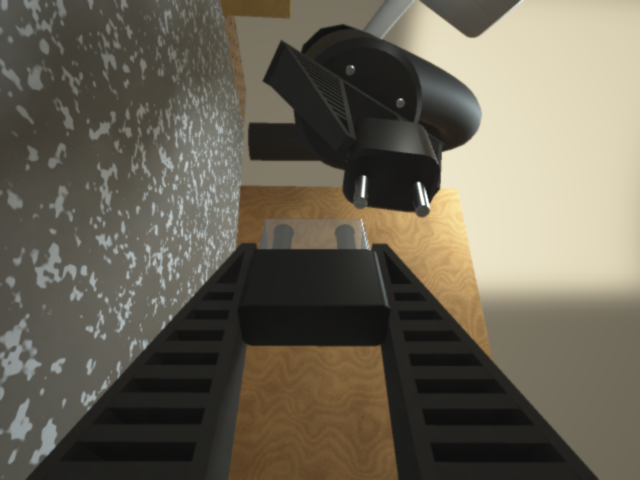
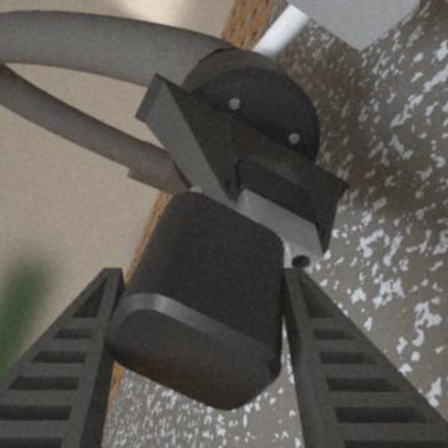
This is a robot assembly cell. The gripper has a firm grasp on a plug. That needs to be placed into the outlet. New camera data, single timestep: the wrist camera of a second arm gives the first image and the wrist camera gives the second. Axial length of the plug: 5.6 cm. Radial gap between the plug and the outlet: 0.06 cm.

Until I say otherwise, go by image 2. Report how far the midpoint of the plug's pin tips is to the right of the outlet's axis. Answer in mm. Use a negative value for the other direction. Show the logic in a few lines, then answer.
Tip at (226, 207), outlet at (276, 250)
Gap along the axis ≈ 2.7 mm
Pushed straight in, it lands at (226, 202)
Its miss has a component of 46.7 px left
Scale that way ≈ 3.3 px/mm
Offset = 46.7 / 3.3 = 14.2 mm
Answer: -14.2

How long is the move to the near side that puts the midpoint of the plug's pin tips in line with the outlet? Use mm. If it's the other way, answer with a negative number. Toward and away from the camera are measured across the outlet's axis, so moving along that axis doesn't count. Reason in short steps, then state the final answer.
Image 2: tip at (226, 207), outlet at (276, 250)
Image 1: tip at (391, 207), outlet at (314, 232)
Let g be the gap along the axis, d the offset away from image 2's camera, and s the offset to the right in image 2
s ≈ -14.1 mm
In image 2 it looks -14.2 mm out along the axis: 0.66 g + 0.75 d + 0.06 s = -14.2
In image 1 it looks 7.6 mm out along the axis: 0.56 g - 0.66 d + 0.5 s = 7.6
Solving: g = 2.5 mm, d = -20.0 mm
Answer: -20.0

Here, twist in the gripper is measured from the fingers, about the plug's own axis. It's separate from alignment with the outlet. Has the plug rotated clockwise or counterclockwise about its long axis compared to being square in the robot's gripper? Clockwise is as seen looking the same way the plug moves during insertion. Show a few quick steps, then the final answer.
Across its tip, its midline runs from (190, 188) to (260, 225)
Square in the fingers, that would run from (186, 204) to (266, 211)
So it's rolled about 27° clockwise
Answer: clockwise

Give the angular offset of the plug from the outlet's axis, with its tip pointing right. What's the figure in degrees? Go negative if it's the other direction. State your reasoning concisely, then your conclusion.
Tip at (226, 207)
50 mm back along its center line: (194, 337)
If it were straight, that would be at (226, 352)
The difference has a component of 29.3 px left
At about 5.05 px/mm, that's 29.3 / 5.05 = 5.8 mm
Its tail end leans asin(5.8 / 50) = 7° that way, so its tip points right
Answer: 7

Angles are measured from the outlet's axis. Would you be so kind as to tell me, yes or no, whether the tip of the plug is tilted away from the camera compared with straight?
Yes

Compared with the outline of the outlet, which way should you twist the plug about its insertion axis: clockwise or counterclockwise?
Twist it clockwise.

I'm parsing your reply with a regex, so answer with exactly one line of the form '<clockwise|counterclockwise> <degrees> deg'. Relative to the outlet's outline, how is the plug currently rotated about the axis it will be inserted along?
counterclockwise 4 deg
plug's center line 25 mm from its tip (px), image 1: (388, 174)
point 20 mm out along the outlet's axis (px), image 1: (314, 201)
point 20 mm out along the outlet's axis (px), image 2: (283, 296)
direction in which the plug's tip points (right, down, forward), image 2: [0.19, -0.58, 0.79]
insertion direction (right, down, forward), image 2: [0.06, -0.64, 0.76]
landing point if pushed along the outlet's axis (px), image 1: (392, 212)
